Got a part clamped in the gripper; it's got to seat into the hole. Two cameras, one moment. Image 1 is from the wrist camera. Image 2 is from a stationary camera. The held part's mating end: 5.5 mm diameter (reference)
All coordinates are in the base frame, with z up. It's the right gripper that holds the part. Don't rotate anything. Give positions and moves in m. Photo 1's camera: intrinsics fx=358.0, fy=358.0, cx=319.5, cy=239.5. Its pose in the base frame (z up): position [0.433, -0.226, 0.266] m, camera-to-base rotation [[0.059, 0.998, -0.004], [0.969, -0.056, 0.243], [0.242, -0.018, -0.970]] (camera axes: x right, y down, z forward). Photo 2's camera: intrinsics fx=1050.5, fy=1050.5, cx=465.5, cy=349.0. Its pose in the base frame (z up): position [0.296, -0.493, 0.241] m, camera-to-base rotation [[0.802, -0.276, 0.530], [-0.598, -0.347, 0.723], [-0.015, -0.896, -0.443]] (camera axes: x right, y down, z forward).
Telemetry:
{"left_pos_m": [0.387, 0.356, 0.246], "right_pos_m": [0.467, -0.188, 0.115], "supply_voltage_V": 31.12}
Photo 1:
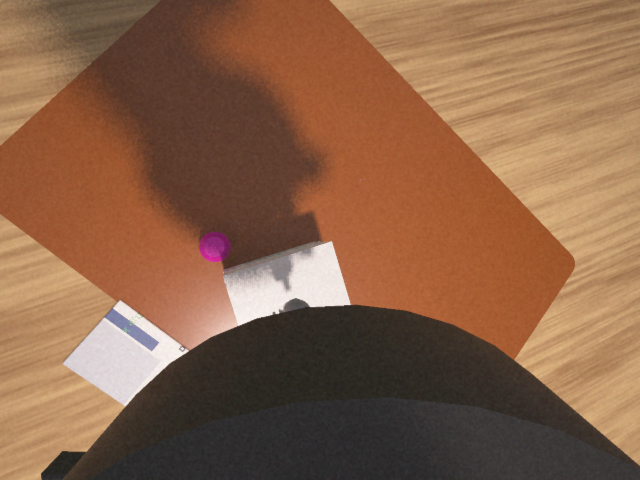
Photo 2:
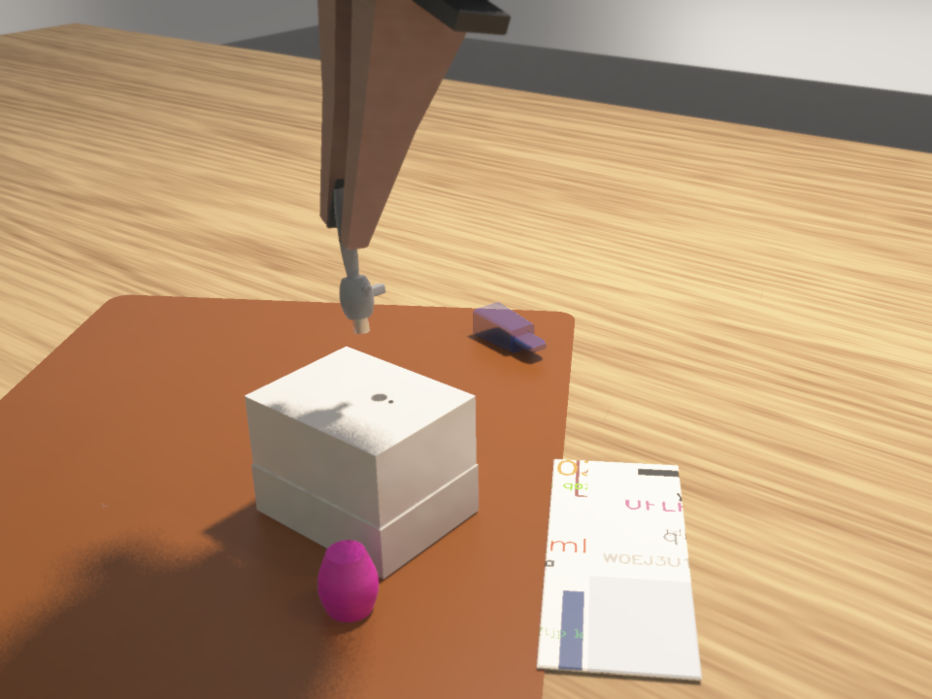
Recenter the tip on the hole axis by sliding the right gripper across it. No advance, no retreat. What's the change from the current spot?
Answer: [0.007, 0.002, 0.000]

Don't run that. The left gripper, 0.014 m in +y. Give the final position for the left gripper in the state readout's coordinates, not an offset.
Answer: [0.387, 0.370, 0.246]
